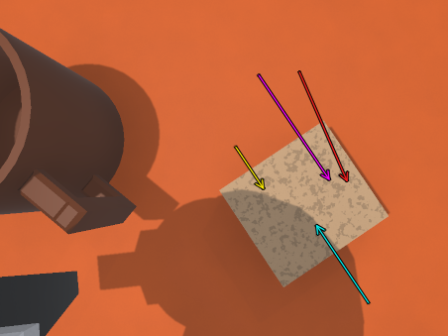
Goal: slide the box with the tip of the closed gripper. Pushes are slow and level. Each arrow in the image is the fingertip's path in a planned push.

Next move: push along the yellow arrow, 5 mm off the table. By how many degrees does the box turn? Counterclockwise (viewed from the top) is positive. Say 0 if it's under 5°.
13
